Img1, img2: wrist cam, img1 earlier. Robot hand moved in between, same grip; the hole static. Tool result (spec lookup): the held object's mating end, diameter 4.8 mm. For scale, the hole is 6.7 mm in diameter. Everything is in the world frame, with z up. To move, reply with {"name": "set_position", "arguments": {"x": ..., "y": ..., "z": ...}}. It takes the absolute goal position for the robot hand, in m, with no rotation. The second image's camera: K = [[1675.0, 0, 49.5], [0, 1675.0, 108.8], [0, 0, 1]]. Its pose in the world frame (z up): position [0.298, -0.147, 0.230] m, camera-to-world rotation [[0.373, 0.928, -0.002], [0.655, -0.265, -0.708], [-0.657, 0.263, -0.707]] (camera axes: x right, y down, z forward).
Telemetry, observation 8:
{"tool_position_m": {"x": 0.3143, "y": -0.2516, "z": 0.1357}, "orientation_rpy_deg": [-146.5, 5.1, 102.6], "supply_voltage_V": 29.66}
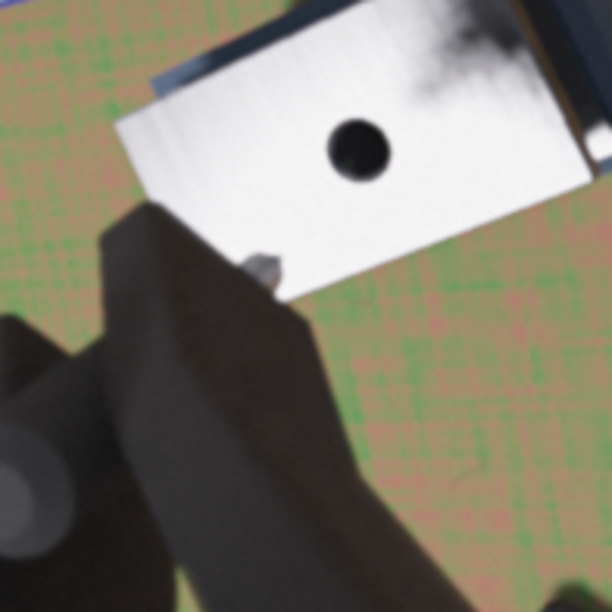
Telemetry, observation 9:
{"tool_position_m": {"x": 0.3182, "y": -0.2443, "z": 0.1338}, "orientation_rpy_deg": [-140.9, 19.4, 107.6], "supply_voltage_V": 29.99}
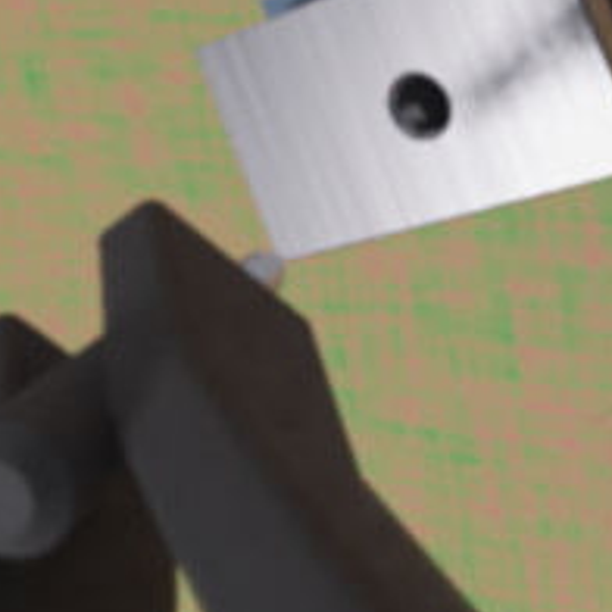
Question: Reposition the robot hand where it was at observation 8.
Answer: {"name": "set_position", "arguments": {"x": 0.3143, "y": -0.2516, "z": 0.1357}}
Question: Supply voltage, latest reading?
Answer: 29.99 V
